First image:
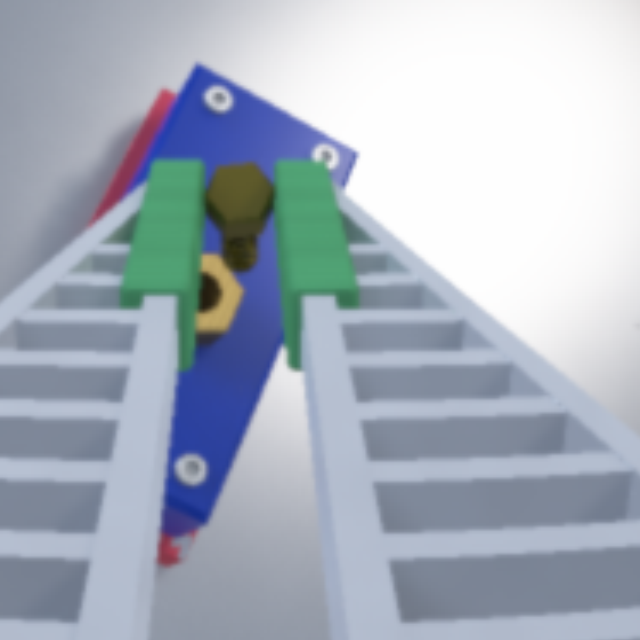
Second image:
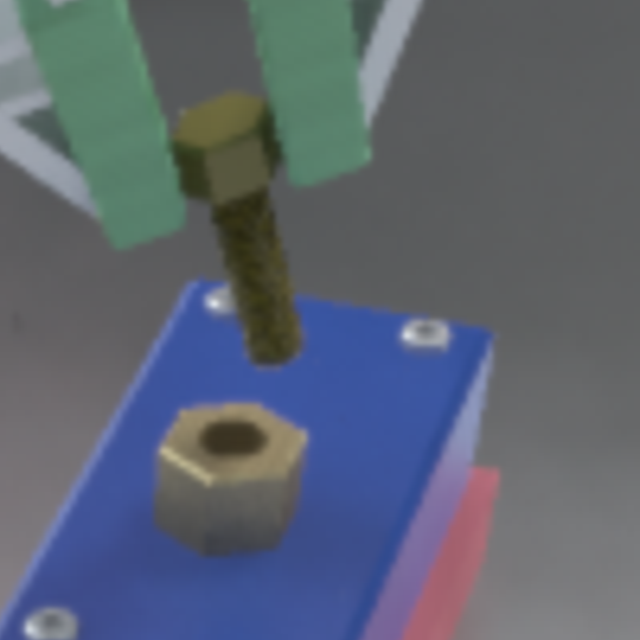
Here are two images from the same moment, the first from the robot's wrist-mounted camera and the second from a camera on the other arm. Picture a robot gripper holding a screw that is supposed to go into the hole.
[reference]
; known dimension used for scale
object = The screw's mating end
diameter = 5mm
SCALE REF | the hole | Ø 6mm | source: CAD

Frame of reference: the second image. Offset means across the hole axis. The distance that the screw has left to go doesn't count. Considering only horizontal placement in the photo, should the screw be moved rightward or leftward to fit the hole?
It should be moved leftward.

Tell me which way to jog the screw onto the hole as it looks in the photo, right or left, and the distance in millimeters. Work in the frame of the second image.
Left, 3 millimeters

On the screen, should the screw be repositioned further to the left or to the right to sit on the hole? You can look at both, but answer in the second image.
It should be repositioned further to the left.

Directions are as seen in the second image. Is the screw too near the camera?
No

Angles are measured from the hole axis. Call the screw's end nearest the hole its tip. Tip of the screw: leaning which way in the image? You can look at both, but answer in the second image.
Right

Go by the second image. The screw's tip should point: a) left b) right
a

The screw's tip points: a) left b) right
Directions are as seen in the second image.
b
